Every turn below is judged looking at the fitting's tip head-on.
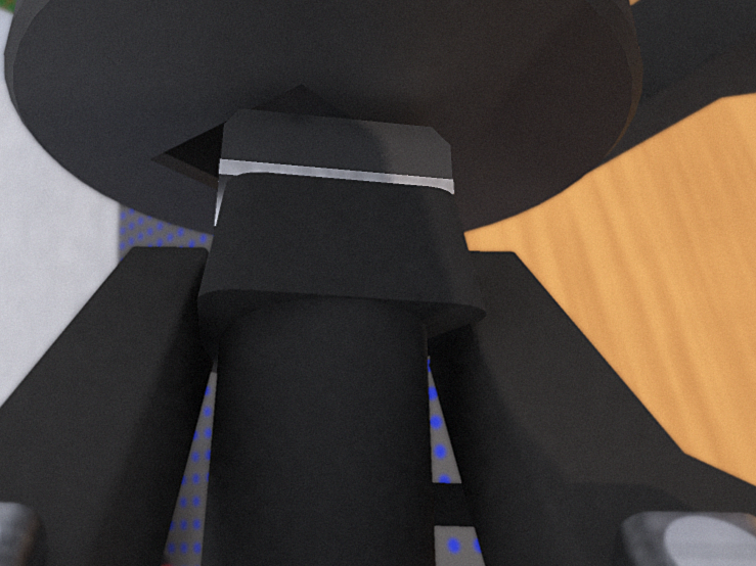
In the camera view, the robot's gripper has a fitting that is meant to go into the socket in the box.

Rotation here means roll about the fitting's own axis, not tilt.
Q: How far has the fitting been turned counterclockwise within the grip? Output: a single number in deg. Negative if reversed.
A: 7.5

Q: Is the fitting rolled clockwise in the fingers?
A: no
